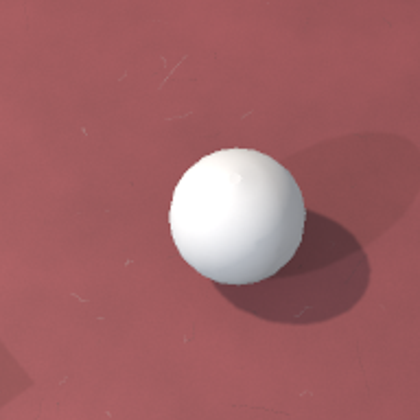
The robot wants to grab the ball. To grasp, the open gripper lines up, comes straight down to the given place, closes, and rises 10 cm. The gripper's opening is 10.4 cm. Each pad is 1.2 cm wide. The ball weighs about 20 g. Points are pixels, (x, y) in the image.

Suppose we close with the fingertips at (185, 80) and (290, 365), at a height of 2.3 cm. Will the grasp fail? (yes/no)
no
